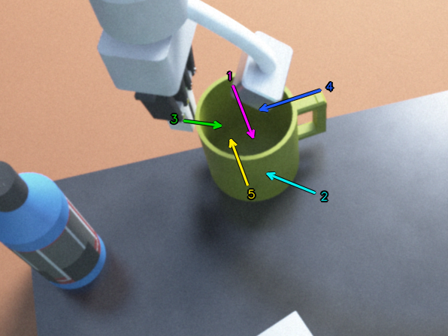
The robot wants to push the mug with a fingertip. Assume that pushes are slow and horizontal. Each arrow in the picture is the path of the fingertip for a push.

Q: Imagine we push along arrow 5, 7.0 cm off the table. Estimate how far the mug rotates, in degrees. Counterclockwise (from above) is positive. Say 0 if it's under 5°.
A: -25
